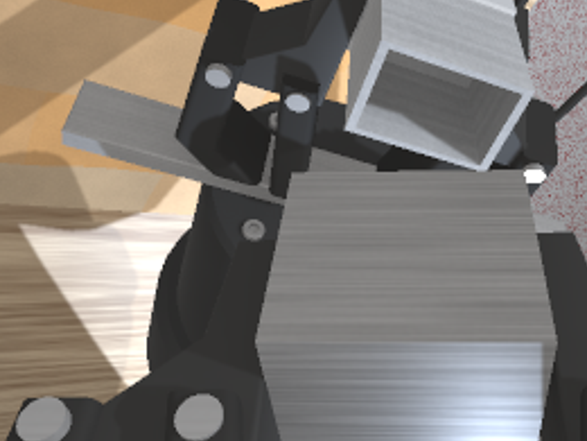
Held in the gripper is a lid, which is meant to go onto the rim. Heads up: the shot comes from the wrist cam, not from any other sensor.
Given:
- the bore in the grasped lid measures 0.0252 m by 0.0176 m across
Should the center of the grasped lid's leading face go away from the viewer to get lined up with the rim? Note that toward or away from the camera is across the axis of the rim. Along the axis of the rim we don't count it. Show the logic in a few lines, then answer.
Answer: Leading end at (408, 232), rim at (437, 111)
Gap along the axis ≈ 17.7 mm
Pushed straight on, it lands at (405, 152)
Its miss has a component of 38.5 px away from the viewer
Scale that way ≈ 5.49 px/mm
Offset = 38.5 / 5.49 = 7.0 mm
Answer: no
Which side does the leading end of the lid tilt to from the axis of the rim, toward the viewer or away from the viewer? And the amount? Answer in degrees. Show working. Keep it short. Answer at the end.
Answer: If it were straight, the lid would be seen about 44° from end-on
It's seen about 42° from end-on
Its back end leans 44 - 42 = 2° toward the viewer, so its leading end points away from the viewer
Answer: away, 2 deg
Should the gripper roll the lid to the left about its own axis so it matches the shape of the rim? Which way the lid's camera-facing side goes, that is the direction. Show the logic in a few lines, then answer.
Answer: Across its leading end, its midline runs from (302, 233) to (516, 232)
Matched to the rim, that would run from (305, 201) to (504, 262)
So it's rolled about 23° to the left
Answer: no
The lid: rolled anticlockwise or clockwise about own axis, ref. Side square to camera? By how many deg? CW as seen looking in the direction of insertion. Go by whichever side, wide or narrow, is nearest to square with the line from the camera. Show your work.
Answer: Across its leading end, its midline runs from (302, 233) to (516, 232)
Square to the camera, that would run from (301, 231) to (516, 234)
So it's rolled about 1° anticlockwise
Answer: anticlockwise, 1 deg
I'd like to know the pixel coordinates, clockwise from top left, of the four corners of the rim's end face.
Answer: (381, 39), (534, 92), (485, 172), (344, 129)
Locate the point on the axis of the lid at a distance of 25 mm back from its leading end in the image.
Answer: (406, 390)
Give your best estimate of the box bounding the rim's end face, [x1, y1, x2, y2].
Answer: [344, 39, 534, 172]
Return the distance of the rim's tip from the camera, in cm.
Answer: 10.2 cm
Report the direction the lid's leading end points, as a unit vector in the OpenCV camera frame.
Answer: [0.04, -0.67, 0.75]
